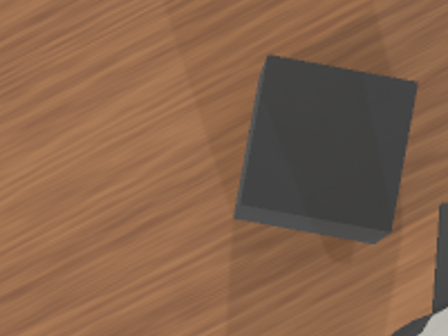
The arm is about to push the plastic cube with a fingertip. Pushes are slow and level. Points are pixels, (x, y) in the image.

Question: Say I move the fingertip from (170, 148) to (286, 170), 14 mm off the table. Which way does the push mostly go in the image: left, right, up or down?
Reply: right

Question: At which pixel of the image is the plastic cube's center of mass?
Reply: (322, 152)

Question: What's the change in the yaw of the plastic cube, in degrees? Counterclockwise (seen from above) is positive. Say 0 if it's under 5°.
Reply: 6
